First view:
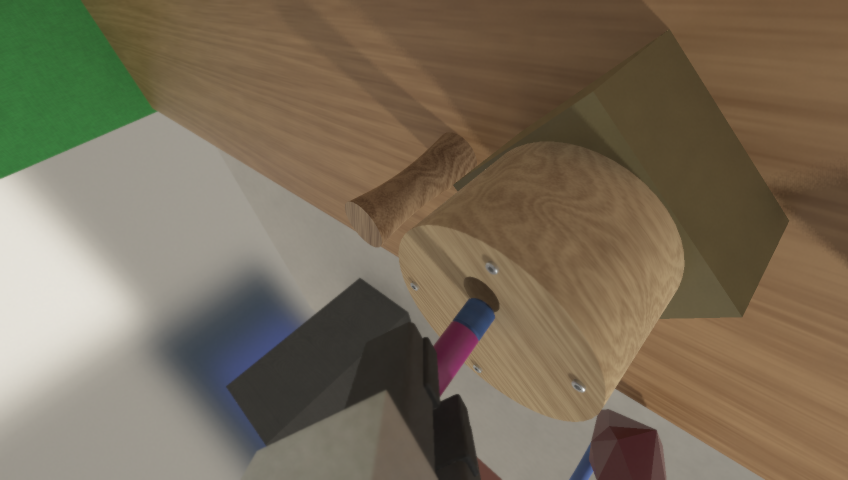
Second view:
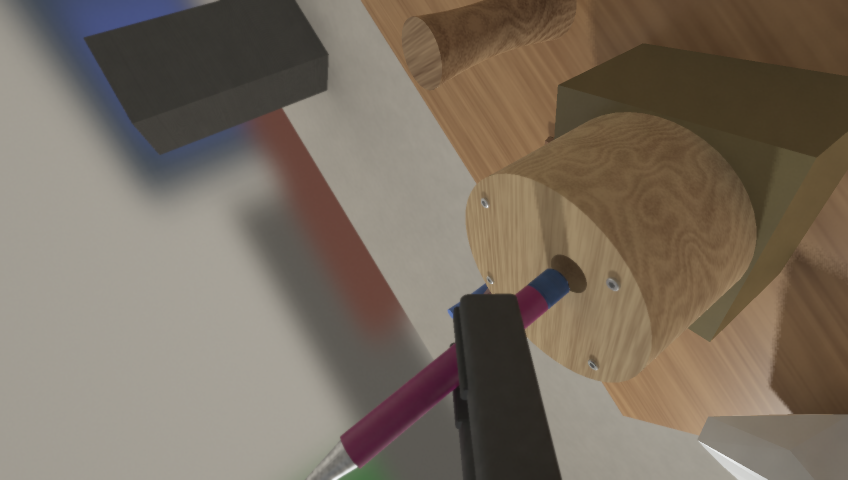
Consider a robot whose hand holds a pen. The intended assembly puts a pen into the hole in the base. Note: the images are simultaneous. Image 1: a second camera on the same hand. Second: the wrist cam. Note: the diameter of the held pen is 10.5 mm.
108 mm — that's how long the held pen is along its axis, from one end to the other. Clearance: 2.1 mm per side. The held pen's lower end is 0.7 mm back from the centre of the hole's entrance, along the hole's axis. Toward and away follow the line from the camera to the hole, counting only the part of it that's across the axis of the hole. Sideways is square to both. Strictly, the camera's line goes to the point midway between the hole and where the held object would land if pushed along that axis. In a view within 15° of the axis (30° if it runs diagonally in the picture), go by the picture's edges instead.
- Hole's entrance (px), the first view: (481, 294)
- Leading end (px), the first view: (482, 307)
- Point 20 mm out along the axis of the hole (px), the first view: (439, 337)
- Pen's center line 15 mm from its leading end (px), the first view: (456, 342)
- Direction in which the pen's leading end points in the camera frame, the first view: [0.61, -0.67, 0.42]
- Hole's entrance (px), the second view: (568, 273)
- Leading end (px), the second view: (559, 279)
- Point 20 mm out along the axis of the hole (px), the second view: (523, 306)
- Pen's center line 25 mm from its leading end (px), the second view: (504, 324)
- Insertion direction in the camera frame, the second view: [0.81, -0.47, 0.34]
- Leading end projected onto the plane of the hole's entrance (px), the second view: (560, 278)
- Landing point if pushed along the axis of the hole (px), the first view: (484, 305)

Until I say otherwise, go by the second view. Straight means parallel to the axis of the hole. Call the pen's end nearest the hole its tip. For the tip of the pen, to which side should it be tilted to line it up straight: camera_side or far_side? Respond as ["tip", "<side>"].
["tip", "far_side"]

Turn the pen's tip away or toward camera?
away

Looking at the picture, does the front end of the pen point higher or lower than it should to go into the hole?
higher

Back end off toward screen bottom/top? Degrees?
Toward screen bottom, 3°

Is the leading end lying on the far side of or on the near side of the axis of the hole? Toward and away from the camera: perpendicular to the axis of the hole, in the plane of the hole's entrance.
Far side

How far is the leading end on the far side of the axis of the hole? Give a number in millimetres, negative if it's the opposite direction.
5
